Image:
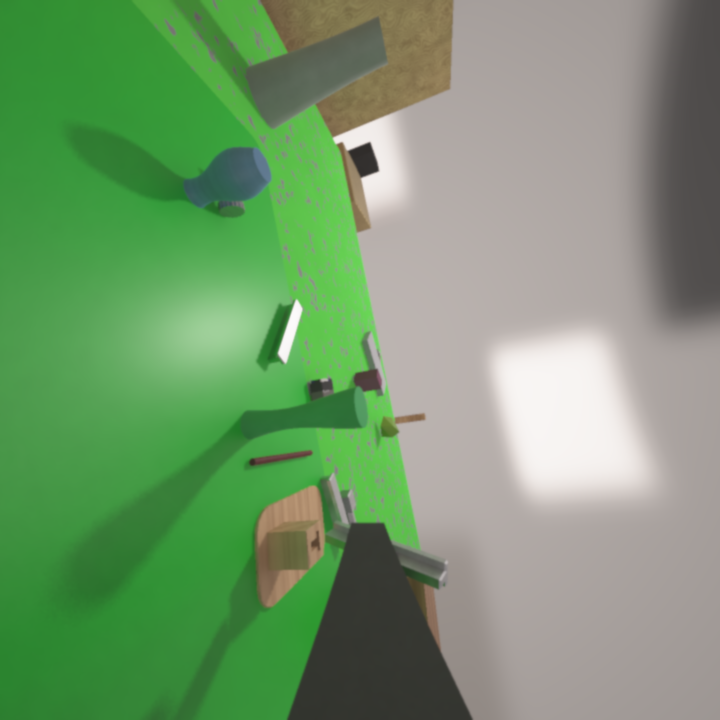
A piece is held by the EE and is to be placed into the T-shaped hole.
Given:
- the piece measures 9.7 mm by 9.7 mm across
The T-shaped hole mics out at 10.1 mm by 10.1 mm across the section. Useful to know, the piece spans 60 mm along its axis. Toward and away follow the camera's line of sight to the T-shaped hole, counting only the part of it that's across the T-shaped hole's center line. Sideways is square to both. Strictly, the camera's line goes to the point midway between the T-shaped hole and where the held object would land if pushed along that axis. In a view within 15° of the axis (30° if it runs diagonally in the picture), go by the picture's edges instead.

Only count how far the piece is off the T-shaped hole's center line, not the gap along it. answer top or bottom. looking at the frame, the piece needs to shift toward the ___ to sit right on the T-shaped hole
bottom
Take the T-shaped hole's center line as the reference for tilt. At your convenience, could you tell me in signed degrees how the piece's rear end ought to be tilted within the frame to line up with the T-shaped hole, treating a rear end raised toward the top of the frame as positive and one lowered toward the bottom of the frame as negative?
+17°
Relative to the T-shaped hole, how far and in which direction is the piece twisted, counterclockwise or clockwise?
It's twisted 8° counterclockwise.
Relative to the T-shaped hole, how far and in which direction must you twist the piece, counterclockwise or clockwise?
Twist it 8° clockwise.
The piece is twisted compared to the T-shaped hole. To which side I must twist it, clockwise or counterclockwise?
Clockwise
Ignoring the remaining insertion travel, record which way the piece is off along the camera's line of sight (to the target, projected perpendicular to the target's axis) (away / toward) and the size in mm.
Toward, 2.3 mm
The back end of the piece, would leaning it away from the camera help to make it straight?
Yes
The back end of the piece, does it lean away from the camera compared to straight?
No
